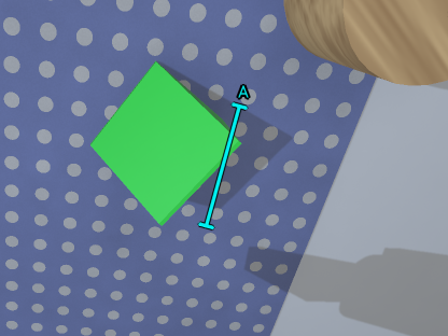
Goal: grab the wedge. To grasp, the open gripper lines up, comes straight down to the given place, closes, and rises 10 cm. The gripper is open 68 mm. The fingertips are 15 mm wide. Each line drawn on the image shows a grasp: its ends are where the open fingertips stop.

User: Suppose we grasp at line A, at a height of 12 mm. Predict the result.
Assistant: It slips out as the fingers close.
